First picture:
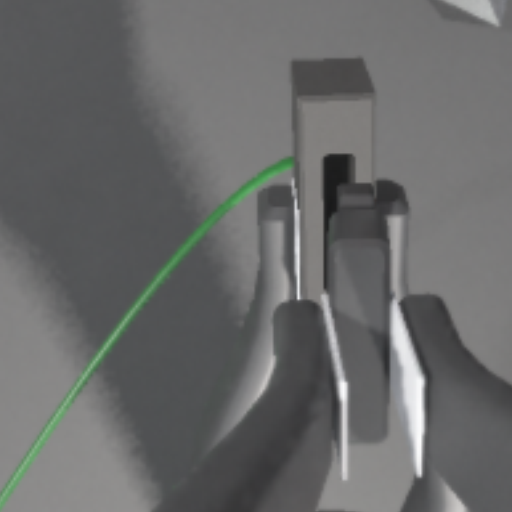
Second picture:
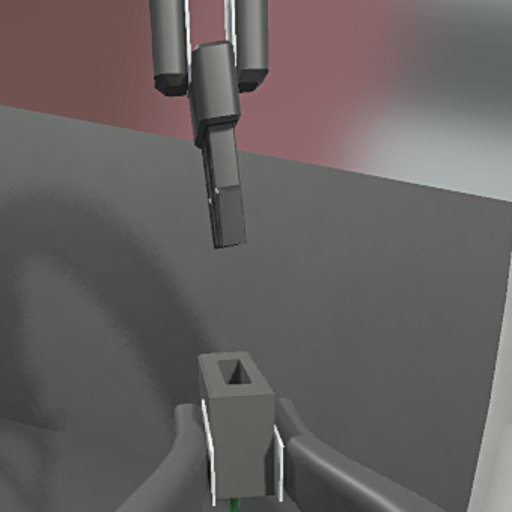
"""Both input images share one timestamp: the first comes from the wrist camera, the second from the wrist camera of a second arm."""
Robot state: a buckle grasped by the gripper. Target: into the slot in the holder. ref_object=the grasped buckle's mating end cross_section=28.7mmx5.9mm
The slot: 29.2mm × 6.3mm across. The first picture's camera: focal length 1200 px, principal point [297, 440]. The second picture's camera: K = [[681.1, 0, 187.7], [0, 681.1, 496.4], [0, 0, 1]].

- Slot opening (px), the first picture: [339, 225]
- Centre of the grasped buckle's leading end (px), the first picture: [356, 256]
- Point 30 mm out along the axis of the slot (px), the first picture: [354, 291]
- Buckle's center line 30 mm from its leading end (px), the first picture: [358, 324]
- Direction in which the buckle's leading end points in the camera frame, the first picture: [0.03, -0.48, 0.88]
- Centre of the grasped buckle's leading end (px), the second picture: [229, 246]
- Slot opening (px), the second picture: [233, 371]
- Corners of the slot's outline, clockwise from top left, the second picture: [216, 360], [239, 358], [253, 383], [226, 385]
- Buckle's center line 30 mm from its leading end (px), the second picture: [213, 108]
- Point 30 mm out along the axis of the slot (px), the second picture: [229, 244]
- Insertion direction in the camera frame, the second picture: [0.05, 0.92, 0.39]
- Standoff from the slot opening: 29 mm
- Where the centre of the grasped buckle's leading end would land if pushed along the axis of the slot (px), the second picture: [232, 365]
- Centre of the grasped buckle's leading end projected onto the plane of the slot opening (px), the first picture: [341, 194]

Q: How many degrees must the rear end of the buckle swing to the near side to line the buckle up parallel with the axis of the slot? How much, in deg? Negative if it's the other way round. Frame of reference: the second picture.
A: +4

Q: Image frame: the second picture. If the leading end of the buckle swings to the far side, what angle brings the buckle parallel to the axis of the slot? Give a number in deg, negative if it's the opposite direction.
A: +4

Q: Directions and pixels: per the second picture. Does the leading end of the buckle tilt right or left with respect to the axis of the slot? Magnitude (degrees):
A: Right, 5°

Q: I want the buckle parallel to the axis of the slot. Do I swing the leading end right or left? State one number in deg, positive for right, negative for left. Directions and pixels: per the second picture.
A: -5

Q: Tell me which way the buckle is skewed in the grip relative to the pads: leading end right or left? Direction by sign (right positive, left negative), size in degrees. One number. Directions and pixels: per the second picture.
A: +5

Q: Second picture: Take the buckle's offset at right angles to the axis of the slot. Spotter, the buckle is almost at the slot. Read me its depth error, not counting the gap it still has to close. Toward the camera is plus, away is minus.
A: -6 mm

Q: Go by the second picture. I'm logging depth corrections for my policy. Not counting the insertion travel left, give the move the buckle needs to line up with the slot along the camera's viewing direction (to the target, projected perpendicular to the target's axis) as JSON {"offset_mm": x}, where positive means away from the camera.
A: {"offset_mm": -6}

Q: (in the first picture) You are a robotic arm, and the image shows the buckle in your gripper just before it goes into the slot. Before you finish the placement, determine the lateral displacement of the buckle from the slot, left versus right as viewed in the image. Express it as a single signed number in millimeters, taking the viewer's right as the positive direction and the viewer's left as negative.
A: +2 mm

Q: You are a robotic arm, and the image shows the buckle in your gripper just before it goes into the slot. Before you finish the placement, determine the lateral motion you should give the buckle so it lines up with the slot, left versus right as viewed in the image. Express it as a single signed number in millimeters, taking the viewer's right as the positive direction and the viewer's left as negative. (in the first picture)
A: -2 mm

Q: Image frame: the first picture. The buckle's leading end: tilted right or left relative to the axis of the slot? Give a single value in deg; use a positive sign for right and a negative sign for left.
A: +4
